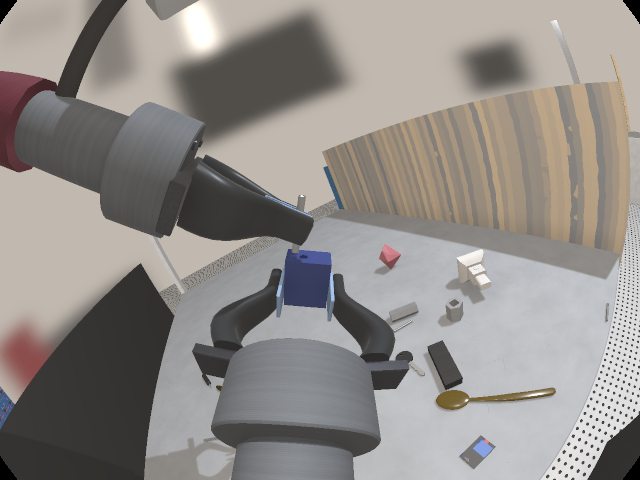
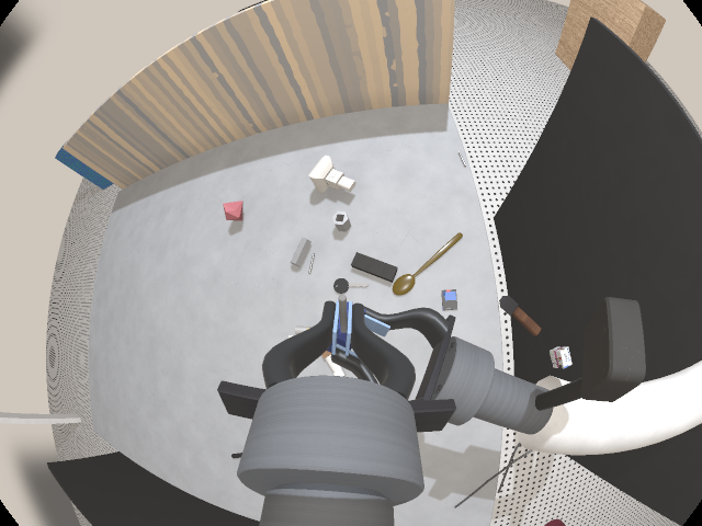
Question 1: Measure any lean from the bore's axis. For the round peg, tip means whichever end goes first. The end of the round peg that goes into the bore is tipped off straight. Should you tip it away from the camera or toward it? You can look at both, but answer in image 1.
away
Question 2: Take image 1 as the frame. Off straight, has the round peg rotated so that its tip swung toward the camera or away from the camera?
Toward the camera
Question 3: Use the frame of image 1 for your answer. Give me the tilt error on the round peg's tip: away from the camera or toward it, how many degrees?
Toward the camera, 6°
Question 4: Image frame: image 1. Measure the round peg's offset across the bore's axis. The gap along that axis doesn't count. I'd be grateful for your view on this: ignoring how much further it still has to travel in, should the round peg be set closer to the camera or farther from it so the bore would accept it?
farther
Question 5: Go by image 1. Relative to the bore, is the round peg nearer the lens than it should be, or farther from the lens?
Nearer
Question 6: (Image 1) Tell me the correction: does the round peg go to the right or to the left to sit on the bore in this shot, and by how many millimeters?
To the right, 5.5 millimeters
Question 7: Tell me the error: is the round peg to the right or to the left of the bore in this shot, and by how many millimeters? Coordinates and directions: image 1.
To the left, 5.5 millimeters
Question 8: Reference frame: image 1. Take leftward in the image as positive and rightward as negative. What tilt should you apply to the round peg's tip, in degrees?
-3°
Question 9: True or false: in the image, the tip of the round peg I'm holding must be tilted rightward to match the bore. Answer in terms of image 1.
True
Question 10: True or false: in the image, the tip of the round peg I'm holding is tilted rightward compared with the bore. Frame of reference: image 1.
False
